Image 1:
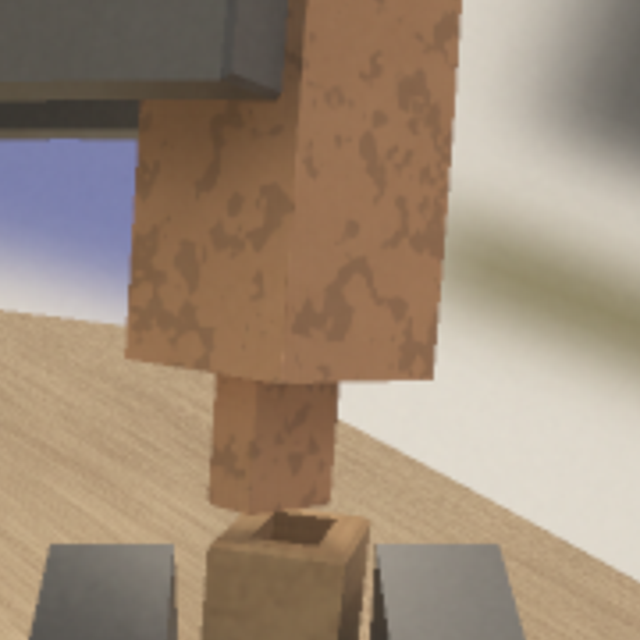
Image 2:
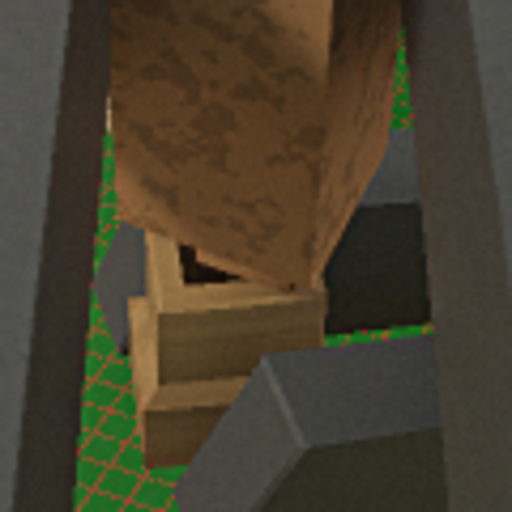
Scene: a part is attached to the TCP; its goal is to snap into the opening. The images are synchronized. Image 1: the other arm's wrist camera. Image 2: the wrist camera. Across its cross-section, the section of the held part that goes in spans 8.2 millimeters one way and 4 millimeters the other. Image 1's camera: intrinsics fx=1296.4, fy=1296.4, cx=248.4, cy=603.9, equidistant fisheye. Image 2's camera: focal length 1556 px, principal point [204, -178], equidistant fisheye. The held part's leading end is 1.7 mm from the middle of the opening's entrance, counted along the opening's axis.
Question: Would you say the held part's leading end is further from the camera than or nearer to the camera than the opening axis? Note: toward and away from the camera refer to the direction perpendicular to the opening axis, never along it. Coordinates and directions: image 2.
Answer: Nearer
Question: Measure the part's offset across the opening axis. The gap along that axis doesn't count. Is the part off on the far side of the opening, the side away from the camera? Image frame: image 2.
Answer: No
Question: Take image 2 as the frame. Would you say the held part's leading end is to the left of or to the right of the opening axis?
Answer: Right
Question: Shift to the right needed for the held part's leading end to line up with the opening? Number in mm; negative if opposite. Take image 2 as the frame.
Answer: -1
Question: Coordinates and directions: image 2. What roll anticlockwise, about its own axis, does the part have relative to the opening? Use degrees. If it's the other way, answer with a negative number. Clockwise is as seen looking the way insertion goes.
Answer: -33
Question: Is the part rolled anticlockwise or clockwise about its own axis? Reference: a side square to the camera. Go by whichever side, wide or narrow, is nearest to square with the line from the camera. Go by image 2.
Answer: Clockwise
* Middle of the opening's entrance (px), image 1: [294, 528]
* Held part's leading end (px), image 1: [269, 505]
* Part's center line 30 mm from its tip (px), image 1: [300, 76]
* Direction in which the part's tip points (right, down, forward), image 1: [-0.07, 0.96, 0.27]
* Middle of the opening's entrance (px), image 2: [235, 258]
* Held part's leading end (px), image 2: [253, 260]
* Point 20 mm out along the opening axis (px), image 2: [244, 88]
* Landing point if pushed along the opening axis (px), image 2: [252, 273]
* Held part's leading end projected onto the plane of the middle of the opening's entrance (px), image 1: [268, 528]
